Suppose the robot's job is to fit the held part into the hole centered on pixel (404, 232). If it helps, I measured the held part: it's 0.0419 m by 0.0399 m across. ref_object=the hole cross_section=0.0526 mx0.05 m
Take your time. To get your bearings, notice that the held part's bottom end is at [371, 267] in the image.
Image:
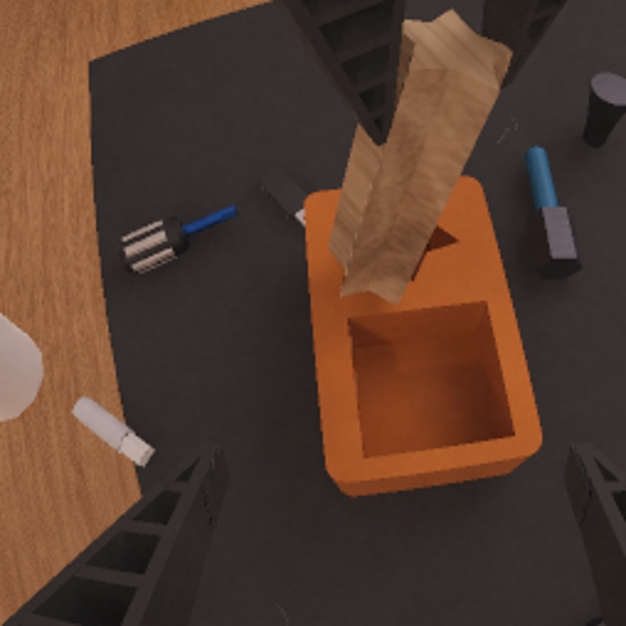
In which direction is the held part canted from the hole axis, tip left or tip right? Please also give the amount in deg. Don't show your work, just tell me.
left, 13°
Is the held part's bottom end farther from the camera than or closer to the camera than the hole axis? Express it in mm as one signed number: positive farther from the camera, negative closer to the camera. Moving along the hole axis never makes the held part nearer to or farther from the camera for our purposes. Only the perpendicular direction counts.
-24
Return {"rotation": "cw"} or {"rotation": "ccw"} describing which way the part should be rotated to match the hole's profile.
{"rotation": "cw"}
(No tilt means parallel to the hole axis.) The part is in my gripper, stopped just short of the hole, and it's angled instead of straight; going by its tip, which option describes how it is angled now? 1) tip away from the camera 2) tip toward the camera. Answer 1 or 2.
2
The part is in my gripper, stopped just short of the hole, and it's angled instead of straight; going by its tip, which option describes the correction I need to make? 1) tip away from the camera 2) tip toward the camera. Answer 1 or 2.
1
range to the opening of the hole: 28.1 cm
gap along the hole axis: 8 mm
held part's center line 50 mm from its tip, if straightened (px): [367, 204]
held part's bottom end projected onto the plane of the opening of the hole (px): [372, 276]
